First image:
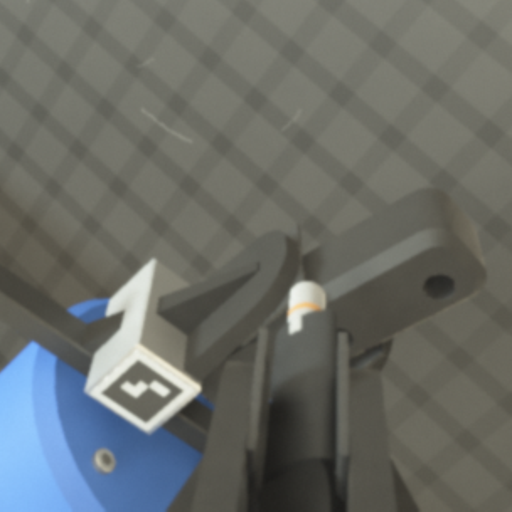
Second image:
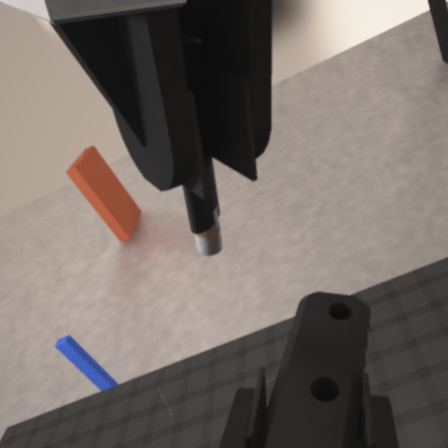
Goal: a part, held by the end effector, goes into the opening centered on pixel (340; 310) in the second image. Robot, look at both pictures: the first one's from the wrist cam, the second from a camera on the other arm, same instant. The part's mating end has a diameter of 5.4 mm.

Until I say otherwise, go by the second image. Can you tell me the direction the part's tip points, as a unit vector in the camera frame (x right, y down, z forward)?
[0.04, 0.82, 0.57]
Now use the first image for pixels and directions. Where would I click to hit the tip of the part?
[307, 294]
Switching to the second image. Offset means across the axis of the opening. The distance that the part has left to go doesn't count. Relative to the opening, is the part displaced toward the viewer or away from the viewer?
Toward the viewer
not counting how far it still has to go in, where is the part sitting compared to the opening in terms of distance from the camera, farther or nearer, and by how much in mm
nearer, 1.1 mm
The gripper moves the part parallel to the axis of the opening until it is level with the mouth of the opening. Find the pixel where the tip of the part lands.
[222, 322]
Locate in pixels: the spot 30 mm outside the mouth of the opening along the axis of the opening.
[343, 207]
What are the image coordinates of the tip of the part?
[210, 248]
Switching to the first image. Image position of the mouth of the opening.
[439, 287]
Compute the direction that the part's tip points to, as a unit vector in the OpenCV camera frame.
[0.09, -0.46, 0.88]
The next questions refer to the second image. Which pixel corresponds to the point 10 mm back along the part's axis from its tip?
[204, 209]
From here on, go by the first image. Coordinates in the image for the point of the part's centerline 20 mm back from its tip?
[302, 394]
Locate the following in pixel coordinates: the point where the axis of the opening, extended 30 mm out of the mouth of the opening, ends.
[462, 415]
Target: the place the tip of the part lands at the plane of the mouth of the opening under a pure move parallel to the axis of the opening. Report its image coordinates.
[311, 212]
